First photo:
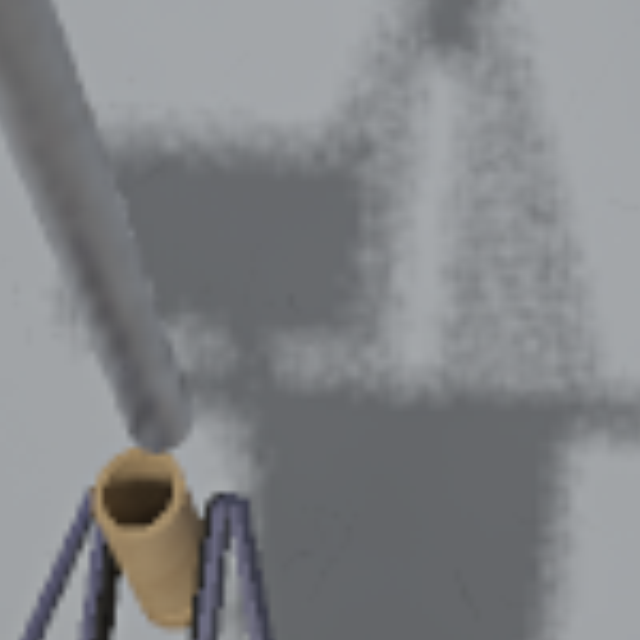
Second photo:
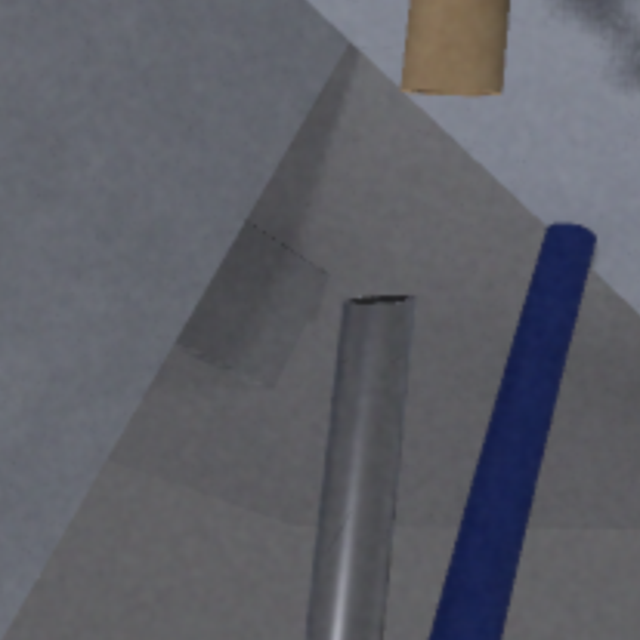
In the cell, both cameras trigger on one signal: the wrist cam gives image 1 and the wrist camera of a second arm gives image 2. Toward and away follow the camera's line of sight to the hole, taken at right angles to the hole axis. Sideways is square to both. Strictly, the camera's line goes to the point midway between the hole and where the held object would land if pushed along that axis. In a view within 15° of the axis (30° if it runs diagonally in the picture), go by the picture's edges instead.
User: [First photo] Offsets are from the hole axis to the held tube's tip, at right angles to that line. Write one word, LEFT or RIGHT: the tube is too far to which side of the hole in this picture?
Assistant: RIGHT
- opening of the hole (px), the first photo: (138, 492)
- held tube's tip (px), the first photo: (161, 419)
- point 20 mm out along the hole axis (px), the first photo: (111, 431)
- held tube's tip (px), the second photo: (380, 299)
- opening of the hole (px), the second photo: (452, 92)
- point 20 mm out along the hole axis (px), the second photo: (436, 265)
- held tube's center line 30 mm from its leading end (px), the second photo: (349, 591)
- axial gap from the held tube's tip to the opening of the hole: 23.8 mm
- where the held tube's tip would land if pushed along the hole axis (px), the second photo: (402, 92)
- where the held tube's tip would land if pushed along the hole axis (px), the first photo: (189, 492)
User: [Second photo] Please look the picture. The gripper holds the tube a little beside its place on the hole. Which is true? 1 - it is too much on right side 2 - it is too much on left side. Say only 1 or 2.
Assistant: 2
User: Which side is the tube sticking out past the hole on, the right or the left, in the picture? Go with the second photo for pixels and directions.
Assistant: left
